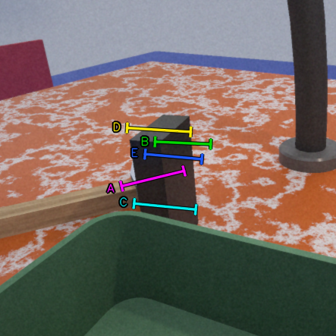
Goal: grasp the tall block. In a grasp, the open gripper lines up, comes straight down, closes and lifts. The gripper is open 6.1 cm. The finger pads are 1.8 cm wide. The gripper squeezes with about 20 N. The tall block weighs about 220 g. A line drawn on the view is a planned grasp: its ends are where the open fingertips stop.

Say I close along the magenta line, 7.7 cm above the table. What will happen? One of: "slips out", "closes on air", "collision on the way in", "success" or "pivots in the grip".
collision on the way in
